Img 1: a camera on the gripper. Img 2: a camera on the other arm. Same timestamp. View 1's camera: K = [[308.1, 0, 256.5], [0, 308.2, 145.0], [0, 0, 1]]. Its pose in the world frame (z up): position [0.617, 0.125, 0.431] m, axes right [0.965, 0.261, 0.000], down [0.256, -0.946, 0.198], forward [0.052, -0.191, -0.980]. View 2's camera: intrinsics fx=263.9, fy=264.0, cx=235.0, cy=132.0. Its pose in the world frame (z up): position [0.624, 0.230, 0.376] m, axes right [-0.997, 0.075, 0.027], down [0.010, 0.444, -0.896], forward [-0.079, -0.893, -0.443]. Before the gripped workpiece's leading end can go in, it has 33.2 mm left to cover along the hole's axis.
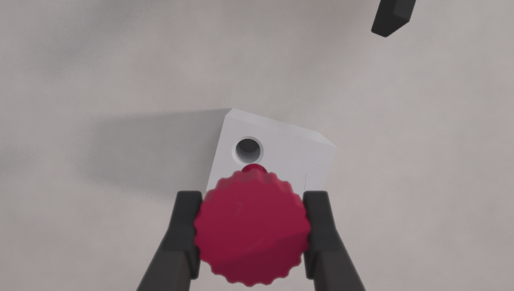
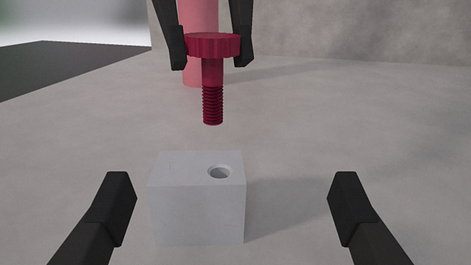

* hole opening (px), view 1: [247, 151]
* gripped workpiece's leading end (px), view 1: [253, 177]
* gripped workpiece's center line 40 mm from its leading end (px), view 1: [252, 221]
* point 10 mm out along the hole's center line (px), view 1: [247, 156]
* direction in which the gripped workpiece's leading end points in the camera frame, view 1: [0.00, -0.20, 0.98]
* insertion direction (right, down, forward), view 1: [0.00, -0.20, 0.98]
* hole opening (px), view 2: [220, 170]
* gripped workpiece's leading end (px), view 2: [213, 121]
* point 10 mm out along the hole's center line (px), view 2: [220, 157]
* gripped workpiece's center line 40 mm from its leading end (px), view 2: [212, 50]
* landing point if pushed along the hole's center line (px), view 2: [213, 169]
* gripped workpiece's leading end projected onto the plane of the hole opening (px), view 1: [254, 157]
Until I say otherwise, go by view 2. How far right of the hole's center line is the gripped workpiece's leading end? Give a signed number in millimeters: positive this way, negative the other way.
-4.1
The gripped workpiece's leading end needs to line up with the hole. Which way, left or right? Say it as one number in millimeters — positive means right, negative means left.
4.1
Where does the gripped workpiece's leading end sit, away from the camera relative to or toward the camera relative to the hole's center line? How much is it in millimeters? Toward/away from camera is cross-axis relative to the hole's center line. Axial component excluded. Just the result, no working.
away, 1.9 mm
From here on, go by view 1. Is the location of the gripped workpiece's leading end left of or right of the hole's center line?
right
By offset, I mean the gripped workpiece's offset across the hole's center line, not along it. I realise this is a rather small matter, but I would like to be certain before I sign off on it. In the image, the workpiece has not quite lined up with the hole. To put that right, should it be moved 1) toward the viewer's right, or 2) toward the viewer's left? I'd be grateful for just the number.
2
